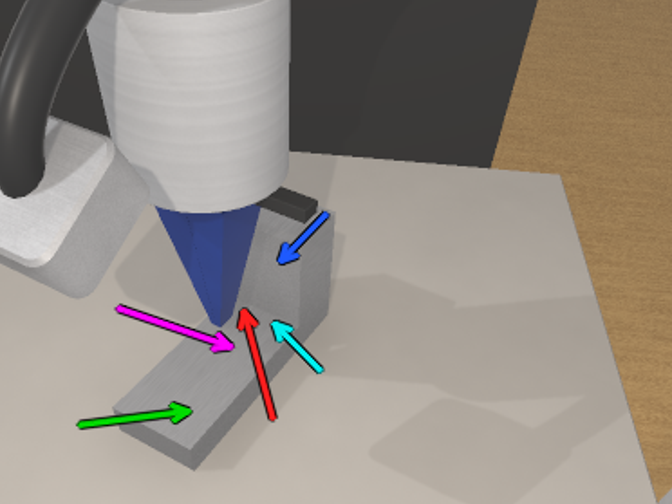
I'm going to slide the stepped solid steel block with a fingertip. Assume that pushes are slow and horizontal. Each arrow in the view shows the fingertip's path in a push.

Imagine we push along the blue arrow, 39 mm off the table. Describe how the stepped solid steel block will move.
It slides along with almost no turn.
